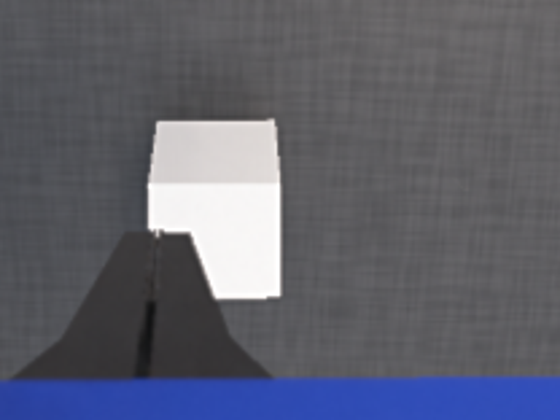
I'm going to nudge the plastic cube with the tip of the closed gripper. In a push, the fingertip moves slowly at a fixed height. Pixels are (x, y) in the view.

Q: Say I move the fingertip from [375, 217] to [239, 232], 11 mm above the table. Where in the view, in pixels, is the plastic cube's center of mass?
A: [216, 205]

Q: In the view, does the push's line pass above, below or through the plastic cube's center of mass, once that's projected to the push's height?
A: Below it

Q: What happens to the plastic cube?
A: It slides, and turns clockwise by about 35° (seen from above).
